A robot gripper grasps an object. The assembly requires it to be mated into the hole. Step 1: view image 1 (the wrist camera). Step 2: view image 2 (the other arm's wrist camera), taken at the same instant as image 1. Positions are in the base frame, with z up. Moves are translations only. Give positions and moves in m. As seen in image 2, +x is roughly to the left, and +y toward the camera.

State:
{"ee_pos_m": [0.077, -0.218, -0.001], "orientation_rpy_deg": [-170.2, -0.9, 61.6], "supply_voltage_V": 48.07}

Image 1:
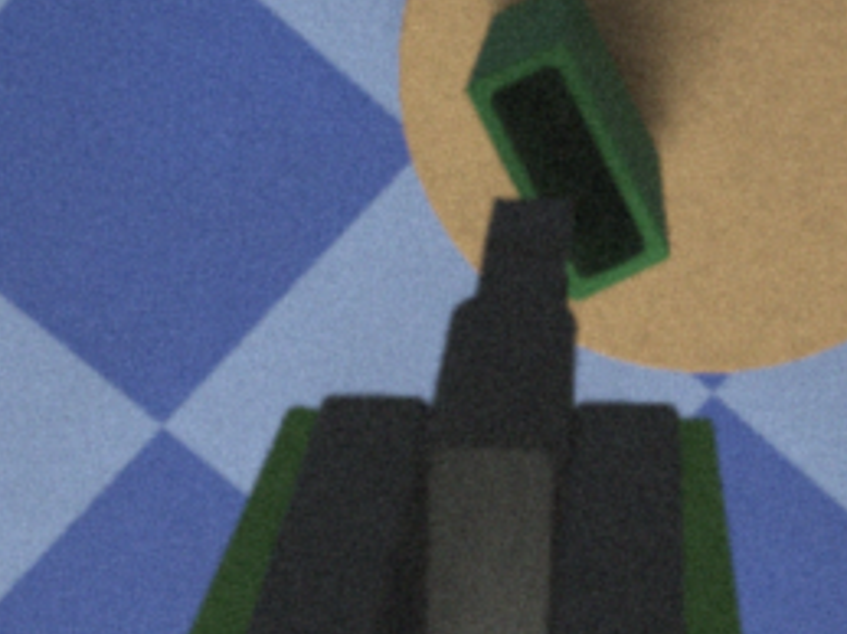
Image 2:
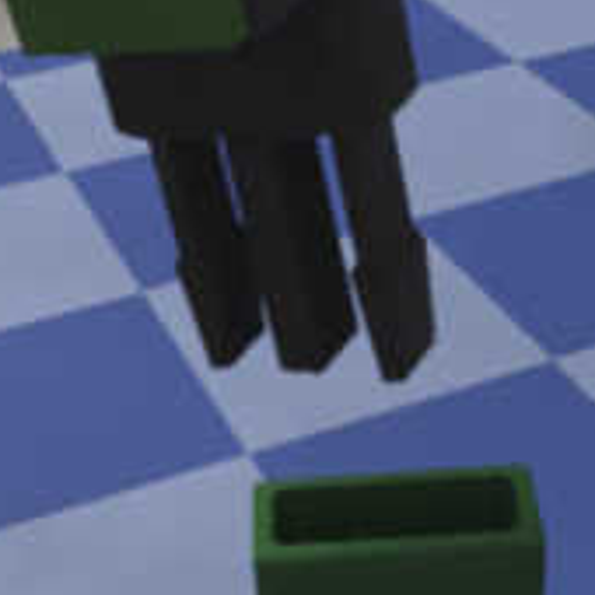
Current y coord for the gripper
-0.218 m
